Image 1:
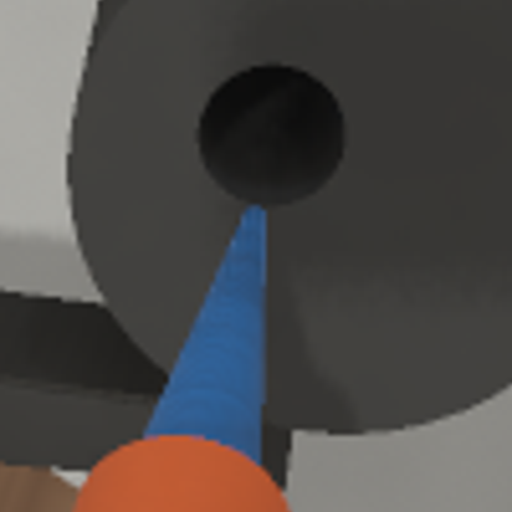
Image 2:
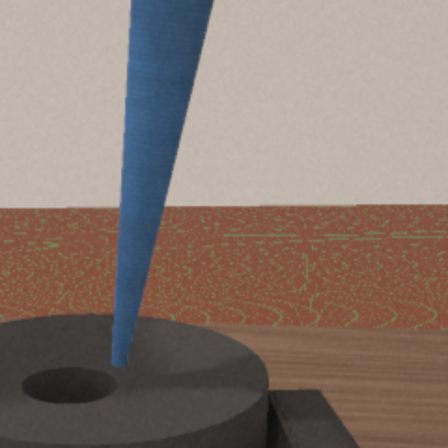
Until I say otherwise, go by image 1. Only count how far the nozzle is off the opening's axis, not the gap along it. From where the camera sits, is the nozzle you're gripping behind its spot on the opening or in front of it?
Behind

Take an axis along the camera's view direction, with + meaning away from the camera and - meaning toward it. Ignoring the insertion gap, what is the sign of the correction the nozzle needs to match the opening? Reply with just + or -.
-

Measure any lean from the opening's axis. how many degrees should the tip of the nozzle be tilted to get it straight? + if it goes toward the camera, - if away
-6.3°

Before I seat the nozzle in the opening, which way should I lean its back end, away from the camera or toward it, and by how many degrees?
Toward the camera, by 6.3 degrees.

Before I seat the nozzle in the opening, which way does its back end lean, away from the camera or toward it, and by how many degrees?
Away from the camera, by 6.3 degrees.

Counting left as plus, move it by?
-1.9 mm

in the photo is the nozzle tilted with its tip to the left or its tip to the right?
right

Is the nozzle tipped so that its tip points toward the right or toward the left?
Its tip points toward the right.
